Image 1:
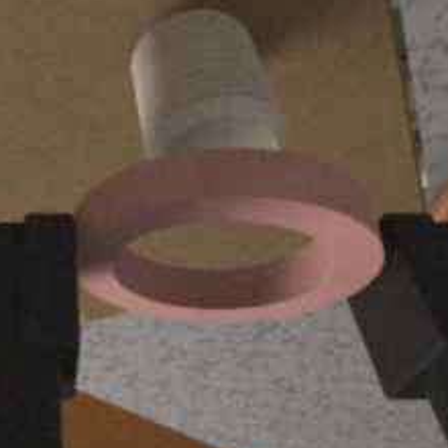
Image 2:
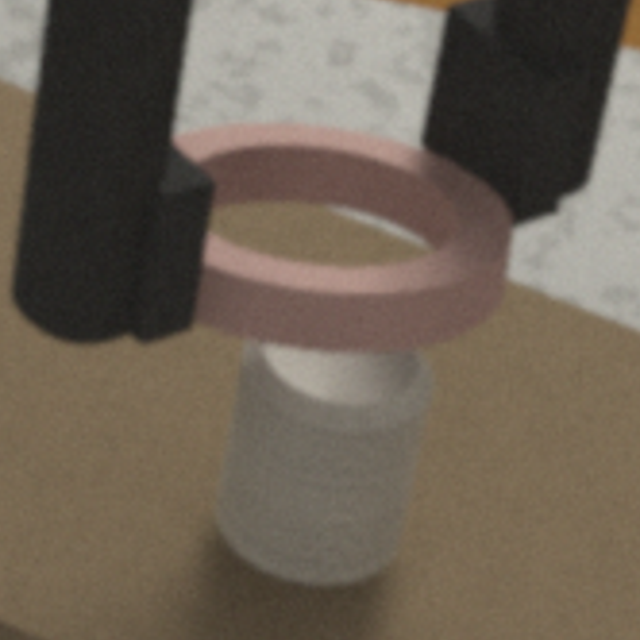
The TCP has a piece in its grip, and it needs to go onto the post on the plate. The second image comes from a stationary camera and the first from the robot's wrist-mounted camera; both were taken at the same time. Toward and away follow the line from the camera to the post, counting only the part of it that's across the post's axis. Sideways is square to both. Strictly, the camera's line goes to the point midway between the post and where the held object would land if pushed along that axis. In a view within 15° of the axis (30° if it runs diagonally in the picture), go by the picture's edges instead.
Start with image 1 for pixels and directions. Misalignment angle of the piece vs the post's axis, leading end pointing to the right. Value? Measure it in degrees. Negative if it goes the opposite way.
8.3

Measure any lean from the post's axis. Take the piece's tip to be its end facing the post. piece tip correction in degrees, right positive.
-8.3

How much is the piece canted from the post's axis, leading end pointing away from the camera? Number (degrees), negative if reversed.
-7.7

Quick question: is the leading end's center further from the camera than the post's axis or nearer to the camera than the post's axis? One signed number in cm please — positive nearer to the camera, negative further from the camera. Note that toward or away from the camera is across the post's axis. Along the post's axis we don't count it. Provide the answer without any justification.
-0.72

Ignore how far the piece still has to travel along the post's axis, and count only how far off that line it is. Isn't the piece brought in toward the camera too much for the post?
No
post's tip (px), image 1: (218, 159)
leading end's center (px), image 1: (214, 227)
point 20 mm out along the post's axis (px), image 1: (252, 275)
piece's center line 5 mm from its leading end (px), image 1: (217, 258)
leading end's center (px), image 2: (309, 262)
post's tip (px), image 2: (340, 353)
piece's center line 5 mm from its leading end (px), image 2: (314, 220)
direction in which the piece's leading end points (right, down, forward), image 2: [-0.08, 0.93, 0.36]
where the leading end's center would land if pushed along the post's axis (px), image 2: (300, 311)
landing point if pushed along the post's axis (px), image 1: (206, 193)
